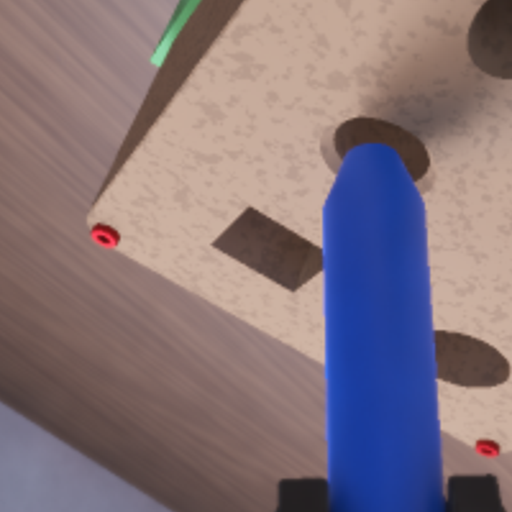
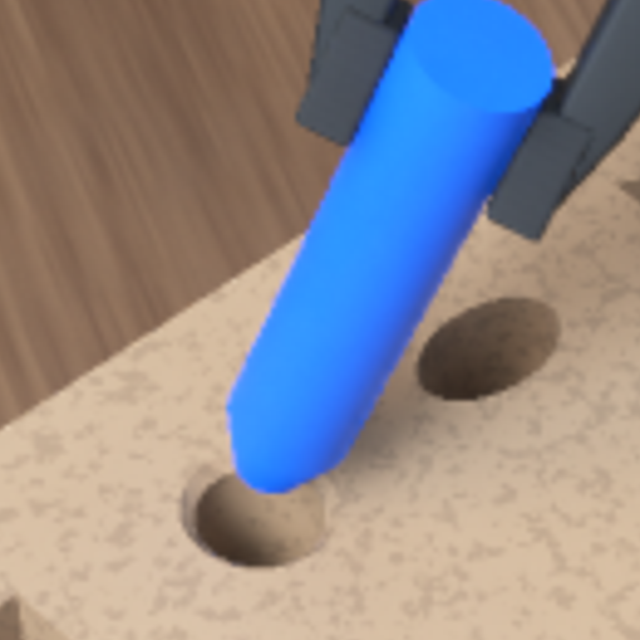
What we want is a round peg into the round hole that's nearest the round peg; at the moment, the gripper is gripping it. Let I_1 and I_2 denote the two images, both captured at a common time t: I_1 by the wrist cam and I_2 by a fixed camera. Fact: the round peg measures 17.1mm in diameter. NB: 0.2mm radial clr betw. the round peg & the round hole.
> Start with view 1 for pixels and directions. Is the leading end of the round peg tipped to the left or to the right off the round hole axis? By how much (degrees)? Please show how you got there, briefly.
Leading end at (371, 161)
50 mm back along its center line: (383, 428)
If it were straight, that would be at (278, 415)
The difference has a component of 103.2 px to the right
At about 6.61 px/mm, that's 103.2 / 6.61 = 15.6 mm
Its back end leans asin(15.6 / 50) = 18° that way, so its leading end points to the left
So: Left, 18 degrees
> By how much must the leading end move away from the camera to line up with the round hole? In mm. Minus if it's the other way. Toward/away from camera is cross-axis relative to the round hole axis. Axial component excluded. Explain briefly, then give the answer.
View 1: leading end at (371, 161), round hole at (378, 160)
View 2: leading end at (268, 464), round hole at (259, 507)
Let g be the gap along the axis, d the offset away from view 1's camera, and s the offset to the right in view 1
s ≈ -1.0 mm
In view 1 it looks 0.5 mm out along the axis: 0.8 g + 0.6 d = 0.5
In view 2 it looks 5.7 mm out along the axis: 0.65 g - 0.66 d - 0.38 s = 5.7
Solving: g = 3.8 mm, d = -4.3 mm
So: 4.3
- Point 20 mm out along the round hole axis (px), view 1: (344, 252)
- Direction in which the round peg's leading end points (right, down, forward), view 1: [-0.03, -0.90, 0.42]
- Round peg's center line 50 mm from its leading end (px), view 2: (387, 233)
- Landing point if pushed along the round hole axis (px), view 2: (268, 483)
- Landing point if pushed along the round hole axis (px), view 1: (378, 143)
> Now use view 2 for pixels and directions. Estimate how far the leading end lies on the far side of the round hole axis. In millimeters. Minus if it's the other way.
4.2
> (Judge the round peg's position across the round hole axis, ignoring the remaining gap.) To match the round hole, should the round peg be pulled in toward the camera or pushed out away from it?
Pulled in
